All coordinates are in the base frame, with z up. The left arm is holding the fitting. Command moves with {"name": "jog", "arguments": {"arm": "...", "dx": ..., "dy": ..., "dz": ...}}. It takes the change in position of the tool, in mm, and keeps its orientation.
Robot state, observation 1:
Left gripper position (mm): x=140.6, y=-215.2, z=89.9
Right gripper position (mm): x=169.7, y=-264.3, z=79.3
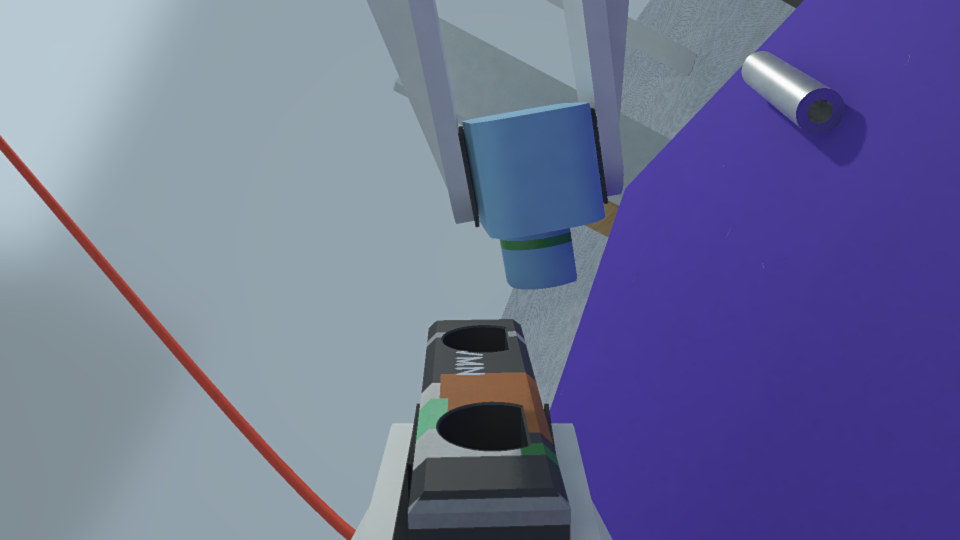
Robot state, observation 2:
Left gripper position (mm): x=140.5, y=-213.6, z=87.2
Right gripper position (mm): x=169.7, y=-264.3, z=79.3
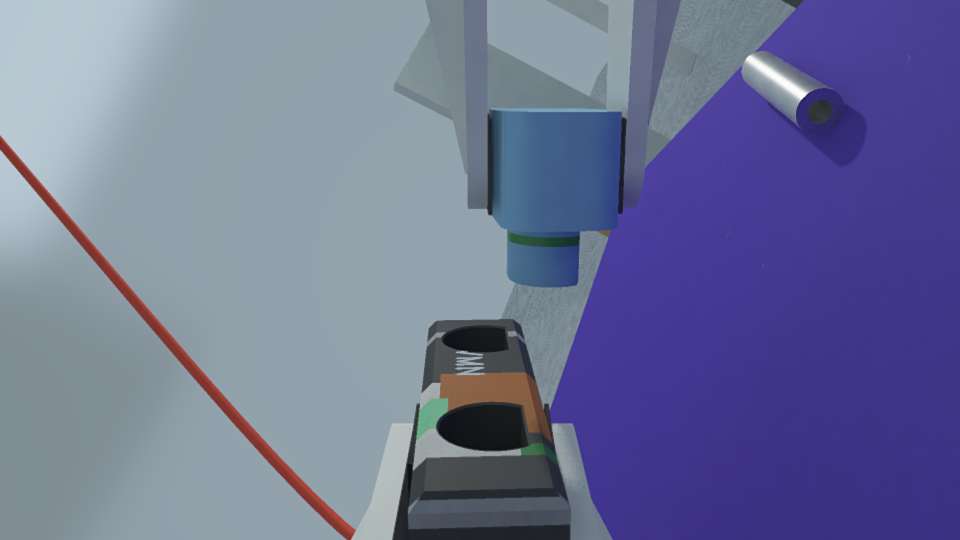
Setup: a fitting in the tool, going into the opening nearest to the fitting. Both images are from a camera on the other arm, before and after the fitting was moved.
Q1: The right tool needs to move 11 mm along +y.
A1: {"name": "jog", "arguments": {"arm": "right", "dx": 0.0, "dy": 11.0, "dz": 0.0}}
